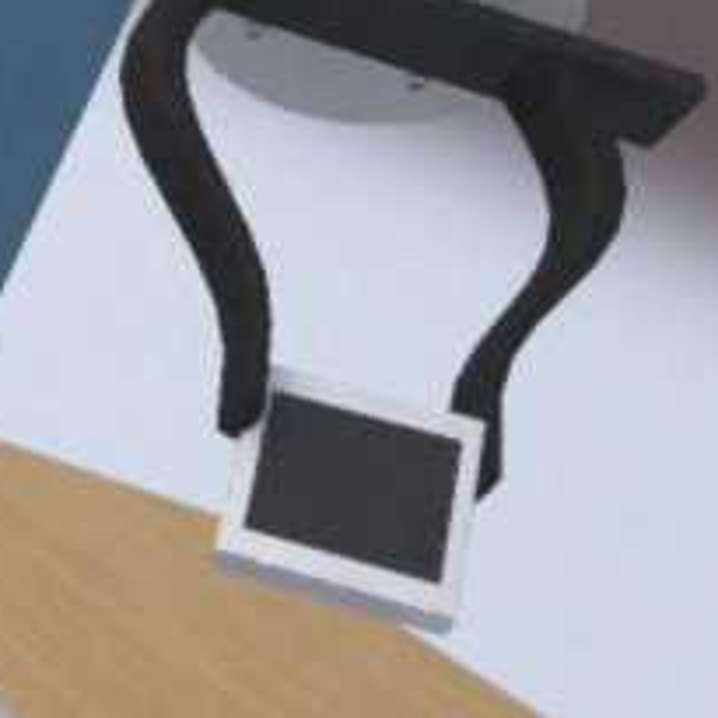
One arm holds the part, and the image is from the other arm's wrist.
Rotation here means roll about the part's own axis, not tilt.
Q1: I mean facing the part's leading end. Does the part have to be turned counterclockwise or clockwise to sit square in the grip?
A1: Clockwise

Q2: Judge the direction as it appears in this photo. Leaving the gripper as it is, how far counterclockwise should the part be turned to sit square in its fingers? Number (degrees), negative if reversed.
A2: -15
